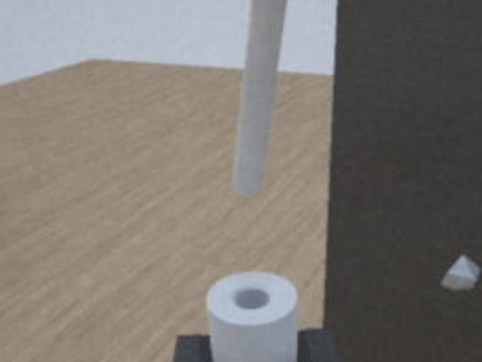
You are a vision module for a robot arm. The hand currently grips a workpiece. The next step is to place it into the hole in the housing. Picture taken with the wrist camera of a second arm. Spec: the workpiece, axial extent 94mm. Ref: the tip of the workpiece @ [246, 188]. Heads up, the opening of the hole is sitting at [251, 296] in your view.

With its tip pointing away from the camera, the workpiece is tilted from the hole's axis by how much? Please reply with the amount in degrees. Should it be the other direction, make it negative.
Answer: 6
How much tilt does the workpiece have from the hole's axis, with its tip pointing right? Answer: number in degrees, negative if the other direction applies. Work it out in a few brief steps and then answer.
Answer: Tip at [246, 188]
30 mm back along its center line: [263, 49]
If it were straight, that would be at [238, 45]
The difference has a component of 23.9 px right
At about 5.23 px/mm, that's 23.9 / 5.23 = 4.6 mm
Its tail end leans asin(4.6 / 30) = 9° that way, so its tip points left
So: -9
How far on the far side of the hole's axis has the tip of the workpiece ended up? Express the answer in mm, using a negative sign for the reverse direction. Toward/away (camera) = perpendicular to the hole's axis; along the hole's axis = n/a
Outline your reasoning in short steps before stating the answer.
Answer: Tip at [246, 188], hole at [251, 296]
Gap along the axis ≈ 19.9 mm
Pushed straight in, it lands at [250, 263]
Its miss has a component of 32.5 px away from the camera
Scale that way ≈ 2.41 px/mm
Offset = 32.5 / 2.41 = 13.5 mm
So: 13.5
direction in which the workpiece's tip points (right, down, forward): [-0.10, 0.80, 0.59]
